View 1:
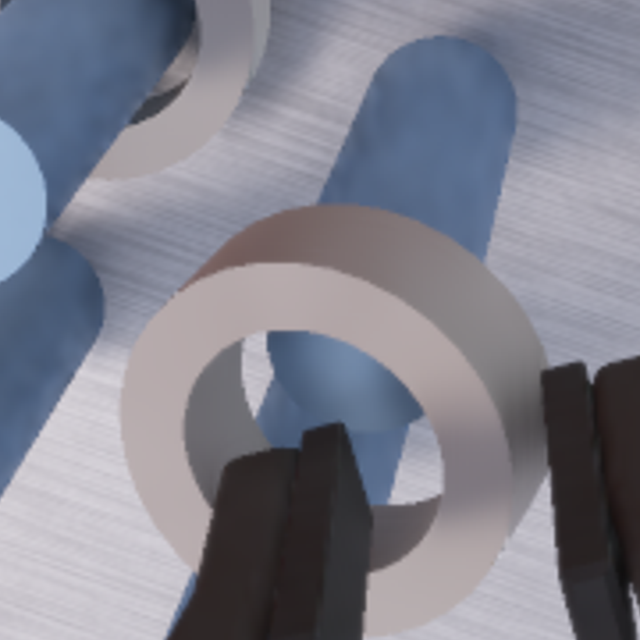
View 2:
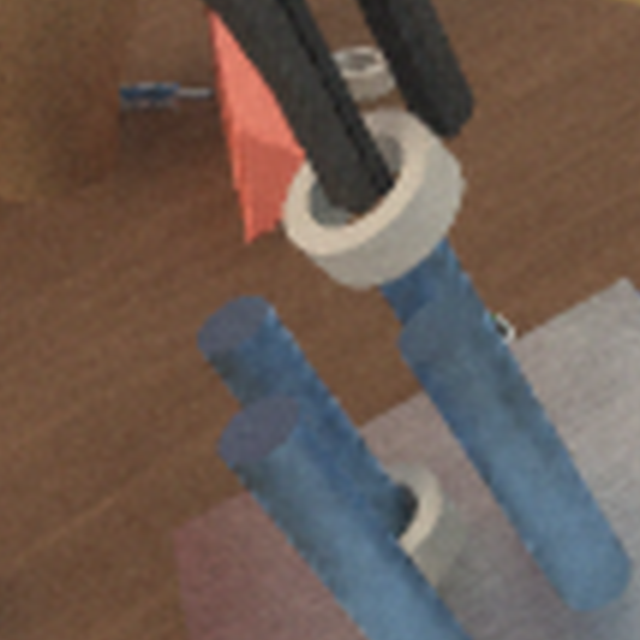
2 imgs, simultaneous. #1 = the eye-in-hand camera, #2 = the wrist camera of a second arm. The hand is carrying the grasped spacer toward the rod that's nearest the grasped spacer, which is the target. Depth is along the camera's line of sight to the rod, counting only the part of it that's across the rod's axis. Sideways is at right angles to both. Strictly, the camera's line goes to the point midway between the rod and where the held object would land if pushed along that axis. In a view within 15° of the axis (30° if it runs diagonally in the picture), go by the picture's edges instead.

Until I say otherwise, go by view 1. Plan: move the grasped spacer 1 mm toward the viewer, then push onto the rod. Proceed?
Not yet. Tilt the grasped spacer's back end 11° to the right and 10° toward the viewer, pivoting on its leading end. Then make that move, and guide it straight on.

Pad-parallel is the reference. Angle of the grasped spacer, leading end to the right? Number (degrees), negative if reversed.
+20
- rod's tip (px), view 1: (364, 339)
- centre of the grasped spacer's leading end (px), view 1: (364, 388)
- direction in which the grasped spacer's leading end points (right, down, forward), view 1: [0.39, -0.44, 0.81]
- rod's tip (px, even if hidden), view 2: (393, 232)
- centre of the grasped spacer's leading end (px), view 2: (390, 215)
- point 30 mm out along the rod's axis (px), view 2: (281, 43)
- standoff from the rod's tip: 3 mm
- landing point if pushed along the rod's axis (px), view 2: (401, 234)
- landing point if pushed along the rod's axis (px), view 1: (371, 367)
